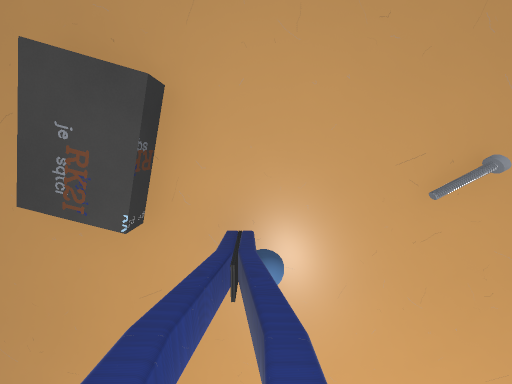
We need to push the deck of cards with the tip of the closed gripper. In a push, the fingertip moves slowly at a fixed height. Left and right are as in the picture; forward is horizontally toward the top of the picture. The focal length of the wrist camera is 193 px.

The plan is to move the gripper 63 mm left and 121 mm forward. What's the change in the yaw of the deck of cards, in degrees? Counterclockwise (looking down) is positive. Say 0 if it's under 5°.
26

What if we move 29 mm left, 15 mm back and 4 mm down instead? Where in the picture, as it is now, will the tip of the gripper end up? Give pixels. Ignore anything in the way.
[199, 260]

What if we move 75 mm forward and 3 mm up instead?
[237, 127]

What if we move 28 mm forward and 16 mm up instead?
[236, 212]

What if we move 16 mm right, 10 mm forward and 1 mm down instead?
[264, 229]
